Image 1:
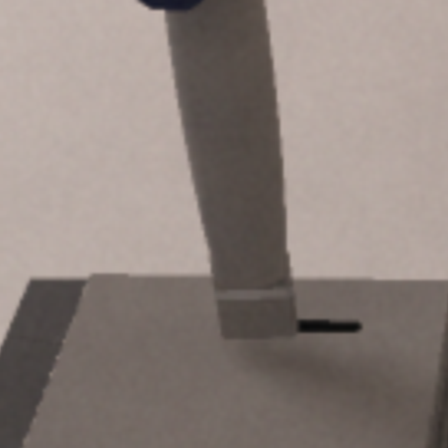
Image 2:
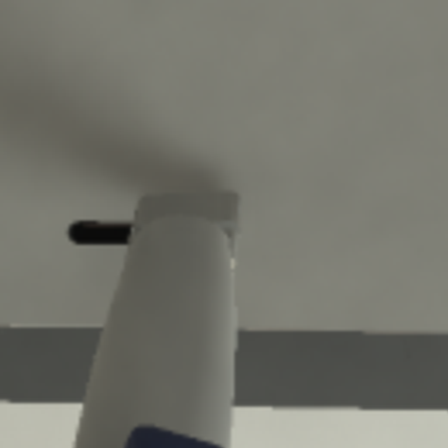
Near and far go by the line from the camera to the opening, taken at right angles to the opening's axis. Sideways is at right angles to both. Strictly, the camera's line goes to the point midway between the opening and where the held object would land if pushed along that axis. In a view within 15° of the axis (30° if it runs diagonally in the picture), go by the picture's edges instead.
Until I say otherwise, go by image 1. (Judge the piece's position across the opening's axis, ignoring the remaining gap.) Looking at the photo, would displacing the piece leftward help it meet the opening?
No
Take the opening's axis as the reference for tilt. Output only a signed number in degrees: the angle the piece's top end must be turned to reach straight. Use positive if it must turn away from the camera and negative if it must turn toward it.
-10
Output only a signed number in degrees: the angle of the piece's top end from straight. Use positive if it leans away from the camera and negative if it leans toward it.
10
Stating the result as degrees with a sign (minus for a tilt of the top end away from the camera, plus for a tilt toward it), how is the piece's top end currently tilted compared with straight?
-10°
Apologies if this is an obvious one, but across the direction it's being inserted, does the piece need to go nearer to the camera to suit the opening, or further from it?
further
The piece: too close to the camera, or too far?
Too close
